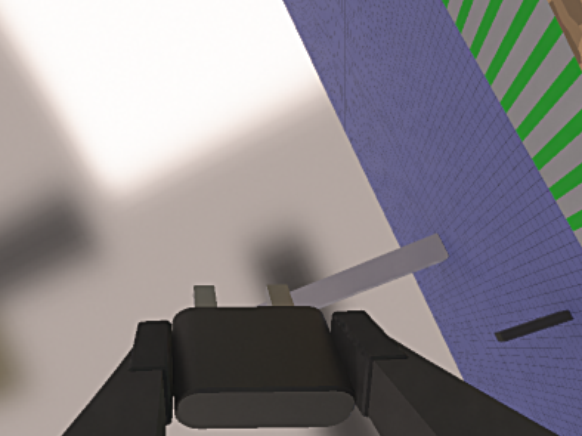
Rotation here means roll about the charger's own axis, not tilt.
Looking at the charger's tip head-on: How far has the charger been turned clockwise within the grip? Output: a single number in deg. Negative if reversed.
-4.1
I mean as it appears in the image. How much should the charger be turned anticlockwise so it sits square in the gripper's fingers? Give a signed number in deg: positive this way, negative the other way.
4.1
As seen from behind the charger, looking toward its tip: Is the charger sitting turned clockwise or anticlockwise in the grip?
clockwise
